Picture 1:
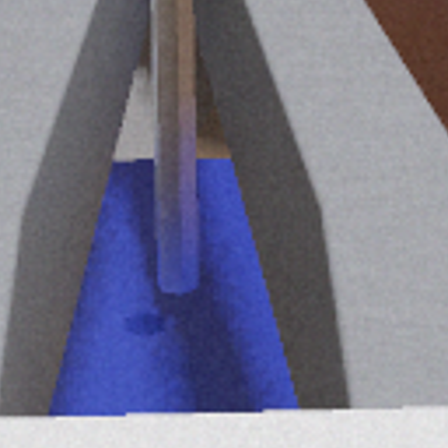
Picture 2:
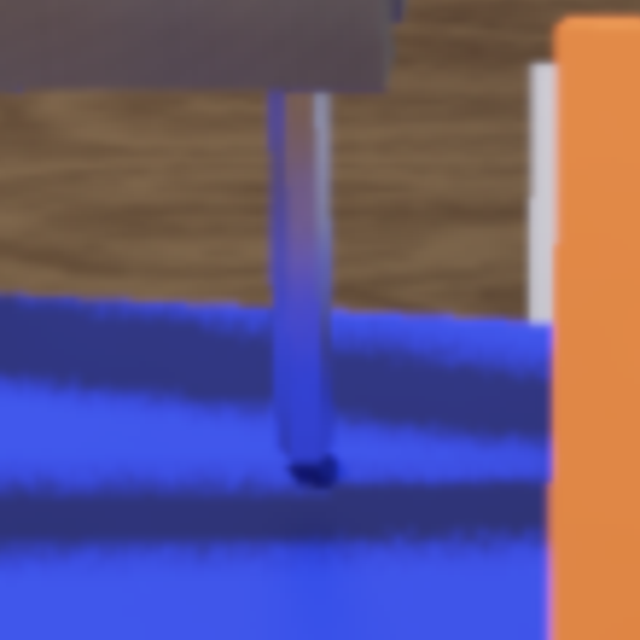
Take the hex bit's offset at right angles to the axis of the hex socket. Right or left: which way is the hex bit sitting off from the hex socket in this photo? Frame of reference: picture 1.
right

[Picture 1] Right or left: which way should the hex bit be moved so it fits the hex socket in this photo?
left

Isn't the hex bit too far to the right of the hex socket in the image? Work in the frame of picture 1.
Yes

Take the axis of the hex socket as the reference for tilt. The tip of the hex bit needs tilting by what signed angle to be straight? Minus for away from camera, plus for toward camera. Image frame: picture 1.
-3°

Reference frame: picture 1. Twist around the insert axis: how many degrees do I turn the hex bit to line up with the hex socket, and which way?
12°, clockwise

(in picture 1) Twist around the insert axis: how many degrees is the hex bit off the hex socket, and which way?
12°, counterclockwise
